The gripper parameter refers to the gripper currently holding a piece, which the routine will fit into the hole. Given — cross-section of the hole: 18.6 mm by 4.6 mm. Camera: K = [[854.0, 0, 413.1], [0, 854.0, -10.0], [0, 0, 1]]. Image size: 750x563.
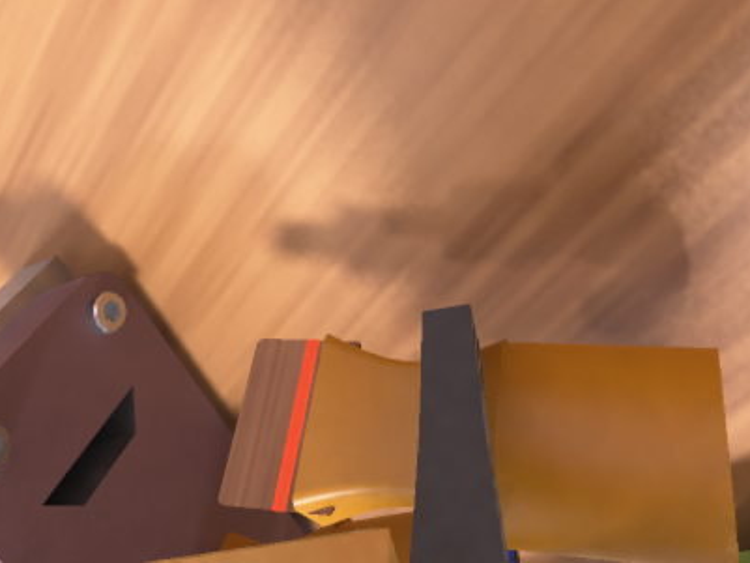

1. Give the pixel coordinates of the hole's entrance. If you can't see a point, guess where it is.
[101, 454]
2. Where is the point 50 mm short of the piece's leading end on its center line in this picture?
[715, 452]
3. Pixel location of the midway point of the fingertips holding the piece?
[467, 400]
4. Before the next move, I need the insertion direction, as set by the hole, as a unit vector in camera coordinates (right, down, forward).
[-0.81, 0.40, 0.43]
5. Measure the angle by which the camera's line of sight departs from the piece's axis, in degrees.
61 degrees
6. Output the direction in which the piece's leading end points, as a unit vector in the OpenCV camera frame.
[-0.95, 0.10, 0.31]
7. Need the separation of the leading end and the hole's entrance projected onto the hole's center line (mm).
27.4 mm
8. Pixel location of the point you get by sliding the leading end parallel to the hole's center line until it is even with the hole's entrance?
[87, 461]
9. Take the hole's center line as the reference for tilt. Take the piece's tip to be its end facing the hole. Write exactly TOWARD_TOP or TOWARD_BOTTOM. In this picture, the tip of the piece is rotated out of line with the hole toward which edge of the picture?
TOWARD_TOP
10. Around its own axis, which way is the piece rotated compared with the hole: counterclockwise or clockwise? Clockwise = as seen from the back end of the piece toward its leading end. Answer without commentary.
counterclockwise
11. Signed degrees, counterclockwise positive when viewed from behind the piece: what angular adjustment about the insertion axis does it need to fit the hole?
-29
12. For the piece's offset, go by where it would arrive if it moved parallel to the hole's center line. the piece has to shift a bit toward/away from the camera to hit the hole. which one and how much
away, 2.1 mm
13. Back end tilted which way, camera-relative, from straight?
Away from the camera.
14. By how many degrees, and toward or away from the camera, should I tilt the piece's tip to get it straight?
14 degrees, away from the camera.
